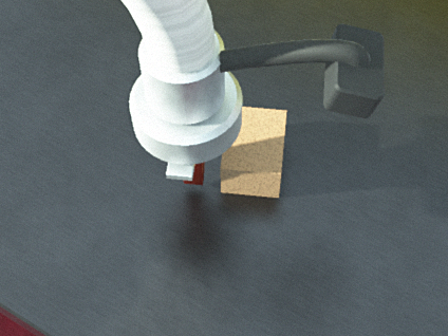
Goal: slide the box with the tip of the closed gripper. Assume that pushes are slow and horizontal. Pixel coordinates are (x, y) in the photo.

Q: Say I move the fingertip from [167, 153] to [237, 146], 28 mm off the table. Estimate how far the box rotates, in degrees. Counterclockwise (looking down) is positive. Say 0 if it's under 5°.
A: 0
